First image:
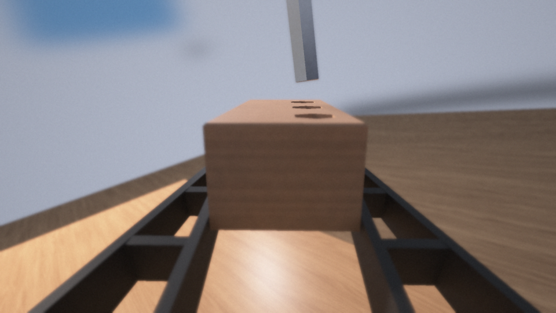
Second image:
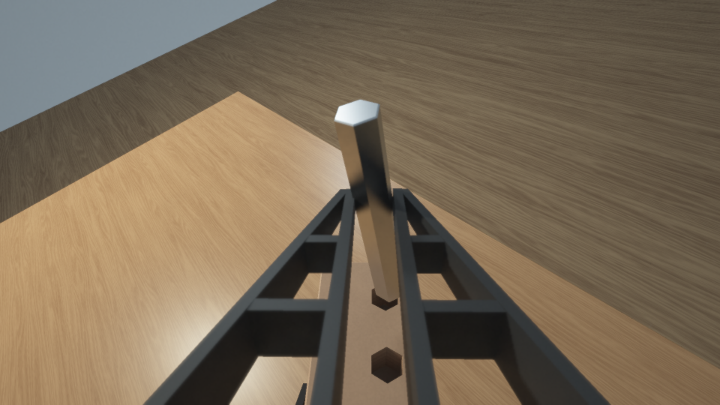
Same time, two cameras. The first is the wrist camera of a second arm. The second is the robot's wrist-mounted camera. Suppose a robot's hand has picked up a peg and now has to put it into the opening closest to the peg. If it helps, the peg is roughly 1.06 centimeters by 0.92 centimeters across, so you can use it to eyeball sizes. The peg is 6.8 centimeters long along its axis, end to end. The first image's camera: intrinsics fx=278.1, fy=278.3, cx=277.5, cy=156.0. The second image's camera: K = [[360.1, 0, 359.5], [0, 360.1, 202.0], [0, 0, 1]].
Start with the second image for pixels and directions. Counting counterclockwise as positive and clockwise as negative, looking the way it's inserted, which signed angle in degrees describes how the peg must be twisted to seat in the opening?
7°
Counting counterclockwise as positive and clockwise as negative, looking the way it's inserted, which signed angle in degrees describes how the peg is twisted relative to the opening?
-7°
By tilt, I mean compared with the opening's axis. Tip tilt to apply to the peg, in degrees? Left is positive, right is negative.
+8°
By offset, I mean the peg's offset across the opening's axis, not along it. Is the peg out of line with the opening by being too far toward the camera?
Yes
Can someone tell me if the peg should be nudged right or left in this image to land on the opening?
It should be nudged left.
